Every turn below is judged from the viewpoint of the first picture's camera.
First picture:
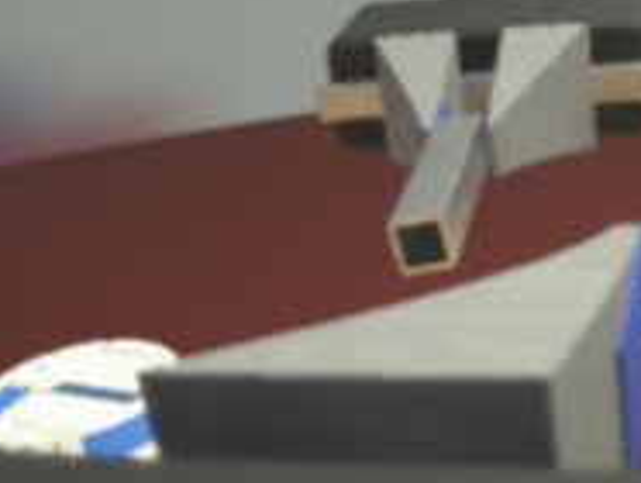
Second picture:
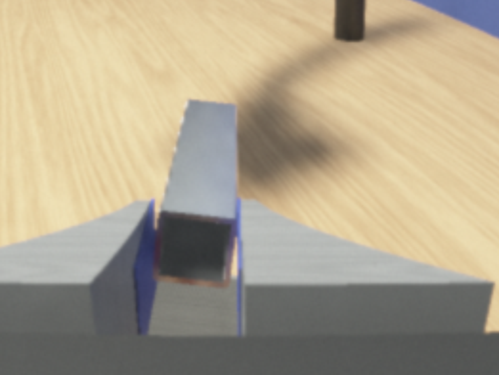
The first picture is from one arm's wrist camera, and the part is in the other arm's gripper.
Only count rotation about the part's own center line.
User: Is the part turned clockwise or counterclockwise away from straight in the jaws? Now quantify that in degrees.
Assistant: Counterclockwise, 7°
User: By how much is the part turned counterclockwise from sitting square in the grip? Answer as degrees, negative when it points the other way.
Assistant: 7
